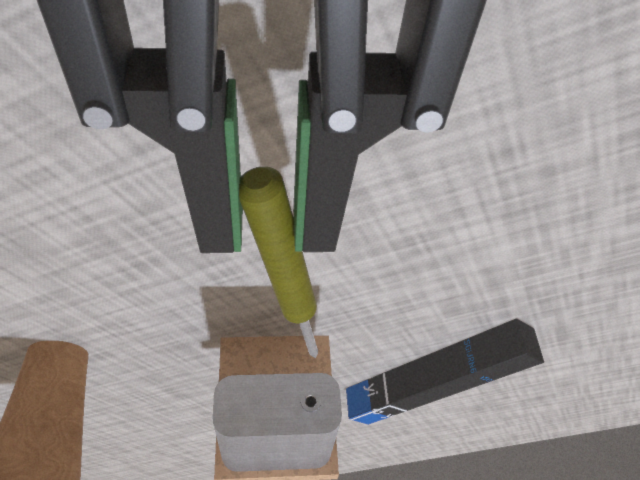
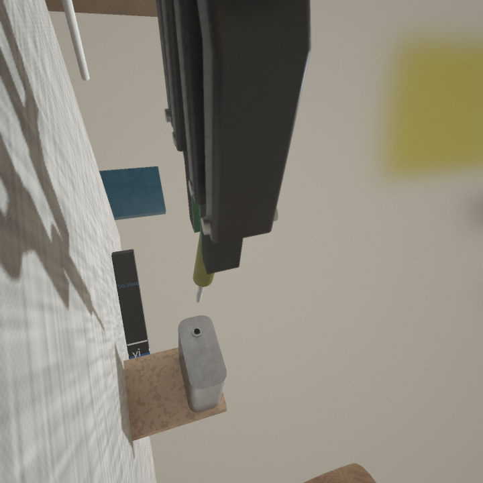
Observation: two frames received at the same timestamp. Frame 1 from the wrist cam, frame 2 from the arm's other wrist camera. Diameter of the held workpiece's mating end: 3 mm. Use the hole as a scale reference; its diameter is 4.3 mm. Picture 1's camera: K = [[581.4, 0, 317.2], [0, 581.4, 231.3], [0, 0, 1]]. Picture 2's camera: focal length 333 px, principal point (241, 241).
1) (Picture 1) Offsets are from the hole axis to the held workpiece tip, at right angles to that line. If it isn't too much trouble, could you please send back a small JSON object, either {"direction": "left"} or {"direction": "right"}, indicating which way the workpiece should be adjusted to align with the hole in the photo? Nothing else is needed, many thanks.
{"direction": "right"}

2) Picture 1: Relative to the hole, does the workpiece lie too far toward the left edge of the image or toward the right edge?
It lies too far toward the left edge.

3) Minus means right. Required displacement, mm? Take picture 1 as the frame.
-0.8 mm

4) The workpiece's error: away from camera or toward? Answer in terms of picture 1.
Away from the camera.

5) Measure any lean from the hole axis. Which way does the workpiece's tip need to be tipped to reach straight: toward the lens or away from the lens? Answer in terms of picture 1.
Toward the lens, by 2°.

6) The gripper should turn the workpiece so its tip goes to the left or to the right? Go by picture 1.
So the tip goes to the left.

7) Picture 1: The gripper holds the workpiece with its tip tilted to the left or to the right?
The tip is tilted to the right.

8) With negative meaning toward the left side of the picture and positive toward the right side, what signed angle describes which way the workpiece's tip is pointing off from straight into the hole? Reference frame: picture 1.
+11°
